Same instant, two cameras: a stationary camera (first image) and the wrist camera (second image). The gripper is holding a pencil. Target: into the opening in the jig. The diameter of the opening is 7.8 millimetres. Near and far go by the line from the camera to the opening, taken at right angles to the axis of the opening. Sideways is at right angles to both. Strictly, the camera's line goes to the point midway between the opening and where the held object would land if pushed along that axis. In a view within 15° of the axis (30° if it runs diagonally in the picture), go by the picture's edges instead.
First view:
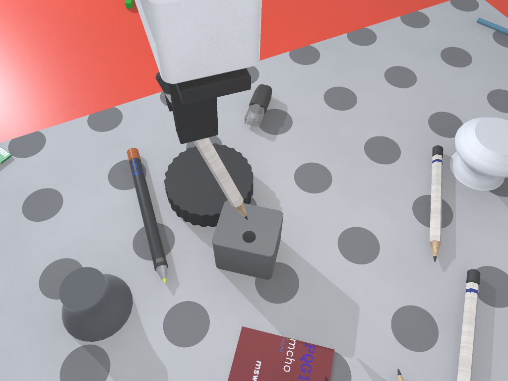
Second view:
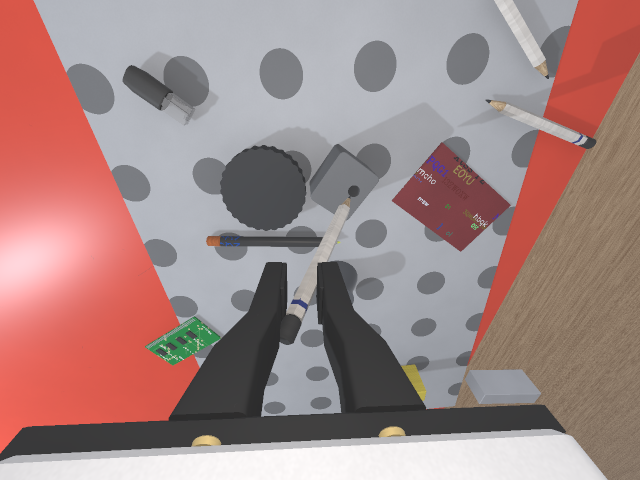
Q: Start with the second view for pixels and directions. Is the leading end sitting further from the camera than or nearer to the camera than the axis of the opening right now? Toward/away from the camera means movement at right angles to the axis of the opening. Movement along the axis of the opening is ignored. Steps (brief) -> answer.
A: The second view: leading end at (350, 196), opening at (353, 191)
The first view: leading end at (247, 219), opening at (249, 236)
Let g be the gap along the axis, d the offset away from the second view's camera, and s the offset to the right in the second view
s ≈ -3.6 mm
In the second view it looks 1.4 mm out along the axis: 0.35 g + 0.94 d + 0.03 s = 1.4
In the first view it looks 9.6 mm out along the axis: 0.47 g - 0.68 d - 0.56 s = 9.6
Solving: g = 12.0 mm, d = -2.9 mm
=> nearer
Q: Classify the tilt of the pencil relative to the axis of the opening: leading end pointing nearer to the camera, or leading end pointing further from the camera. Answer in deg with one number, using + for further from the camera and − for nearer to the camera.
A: -3
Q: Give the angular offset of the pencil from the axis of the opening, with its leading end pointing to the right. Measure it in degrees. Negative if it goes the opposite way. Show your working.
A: Leading end at (350, 196)
50 mm back along its center line: (323, 254)
If it were straight, that would be at (368, 233)
The difference has a component of 51.0 px to the left
At about 2.2 px/mm, that's 51.0 / 2.2 = 23.2 mm
Its tail end leans asin(23.2 / 50) = 28° that way, so its leading end points to the right
=> 28
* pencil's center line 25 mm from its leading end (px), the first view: (228, 187)
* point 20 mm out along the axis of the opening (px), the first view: (249, 219)
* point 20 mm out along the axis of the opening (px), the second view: (359, 201)
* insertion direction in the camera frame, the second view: [-0.06, -0.47, 0.88]
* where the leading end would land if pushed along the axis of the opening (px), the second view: (347, 190)
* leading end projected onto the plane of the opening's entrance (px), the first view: (247, 229)
